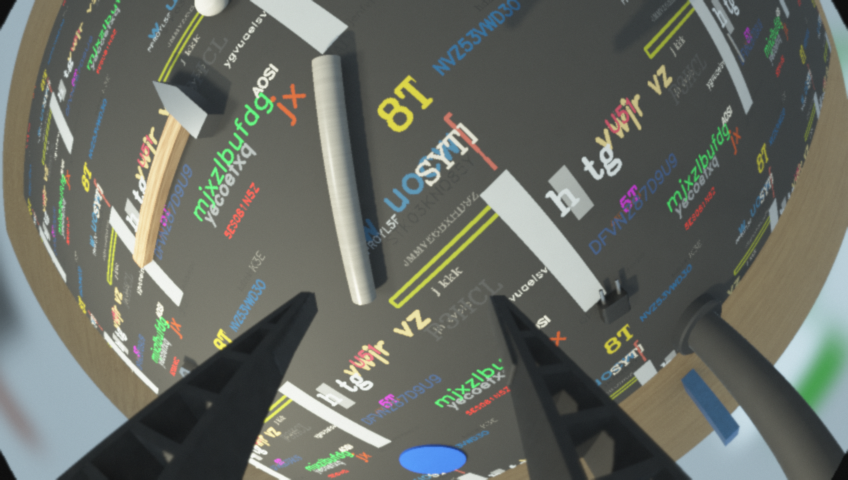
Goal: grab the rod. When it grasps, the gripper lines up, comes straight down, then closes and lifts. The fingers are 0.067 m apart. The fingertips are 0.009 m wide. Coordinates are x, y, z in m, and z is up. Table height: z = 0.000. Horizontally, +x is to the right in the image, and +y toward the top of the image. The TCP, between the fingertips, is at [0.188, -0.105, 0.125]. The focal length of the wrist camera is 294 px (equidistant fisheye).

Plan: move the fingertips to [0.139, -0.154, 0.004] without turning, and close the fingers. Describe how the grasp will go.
It's held firmly, and lifts cleanly.

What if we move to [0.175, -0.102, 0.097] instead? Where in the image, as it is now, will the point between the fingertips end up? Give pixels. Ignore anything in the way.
[376, 264]

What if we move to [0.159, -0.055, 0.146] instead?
[282, 183]

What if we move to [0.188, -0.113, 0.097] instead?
[405, 285]

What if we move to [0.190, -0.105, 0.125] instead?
[405, 305]

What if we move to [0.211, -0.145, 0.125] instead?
[454, 376]

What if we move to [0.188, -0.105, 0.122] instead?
[400, 300]

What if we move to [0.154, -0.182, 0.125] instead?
[345, 417]
